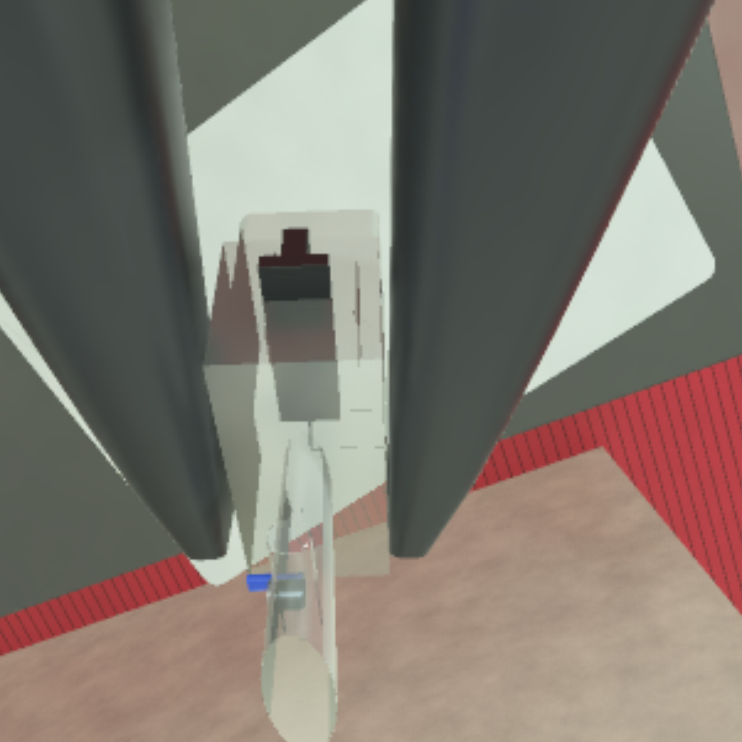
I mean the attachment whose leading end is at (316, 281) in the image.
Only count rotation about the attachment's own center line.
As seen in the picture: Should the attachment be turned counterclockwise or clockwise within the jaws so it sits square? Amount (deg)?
Clockwise, 2°
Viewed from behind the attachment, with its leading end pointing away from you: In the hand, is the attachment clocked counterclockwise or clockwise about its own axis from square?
Counterclockwise
